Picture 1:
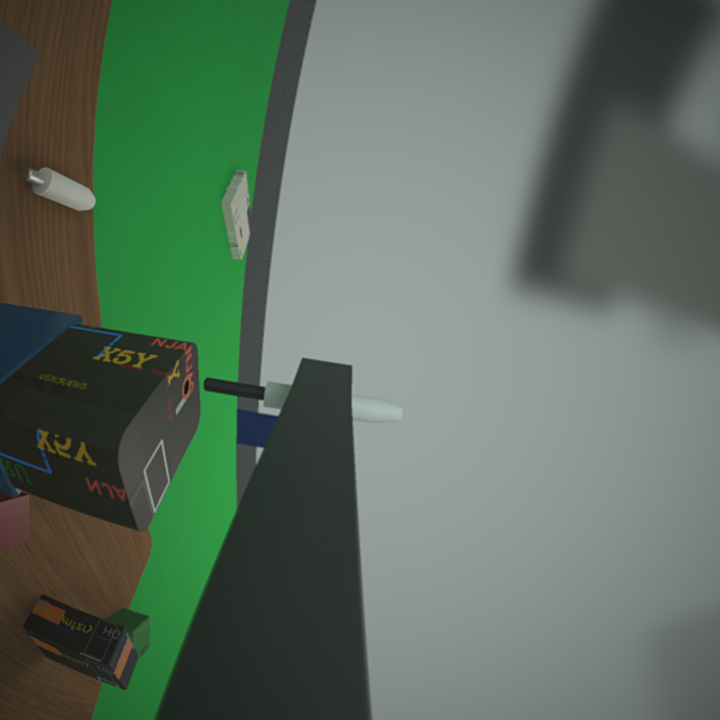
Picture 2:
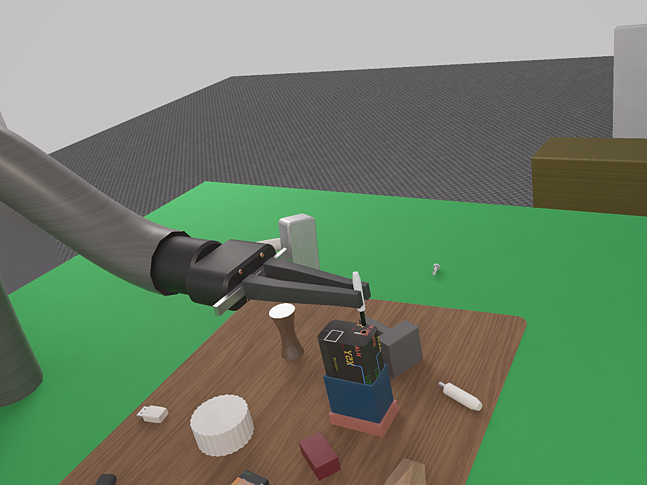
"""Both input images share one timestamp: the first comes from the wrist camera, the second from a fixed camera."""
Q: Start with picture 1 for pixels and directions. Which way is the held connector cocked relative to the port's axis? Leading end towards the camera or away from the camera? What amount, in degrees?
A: Towards, 2.4°
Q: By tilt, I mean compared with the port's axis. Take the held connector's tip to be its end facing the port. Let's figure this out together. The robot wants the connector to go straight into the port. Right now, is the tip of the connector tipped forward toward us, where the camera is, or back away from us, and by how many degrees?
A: Forward toward us, 2.4 degrees.
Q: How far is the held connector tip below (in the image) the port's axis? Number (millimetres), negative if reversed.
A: -2
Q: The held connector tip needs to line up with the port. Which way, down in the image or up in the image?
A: Down
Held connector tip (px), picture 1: x=204, y=383
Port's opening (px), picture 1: x=186, y=387
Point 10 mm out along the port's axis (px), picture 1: x=218, y=393
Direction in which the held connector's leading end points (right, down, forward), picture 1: [-0.98, -0.15, -0.11]
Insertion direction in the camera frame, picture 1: [-0.99, -0.15, -0.07]
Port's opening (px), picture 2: x=363, y=332
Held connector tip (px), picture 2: x=364, y=325
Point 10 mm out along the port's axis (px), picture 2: x=362, y=323
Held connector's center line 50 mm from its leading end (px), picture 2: x=356, y=279
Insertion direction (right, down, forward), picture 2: [0.19, 0.88, 0.44]
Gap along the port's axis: 6 mm
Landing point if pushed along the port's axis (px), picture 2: x=365, y=330
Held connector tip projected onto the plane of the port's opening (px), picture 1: x=186, y=380
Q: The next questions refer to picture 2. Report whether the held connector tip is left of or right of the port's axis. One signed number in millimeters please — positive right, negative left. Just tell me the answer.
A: 1
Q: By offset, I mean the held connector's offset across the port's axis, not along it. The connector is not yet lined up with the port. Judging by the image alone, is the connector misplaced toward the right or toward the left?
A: Toward the right
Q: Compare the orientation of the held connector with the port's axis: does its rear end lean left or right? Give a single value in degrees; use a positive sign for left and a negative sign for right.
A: -1.2
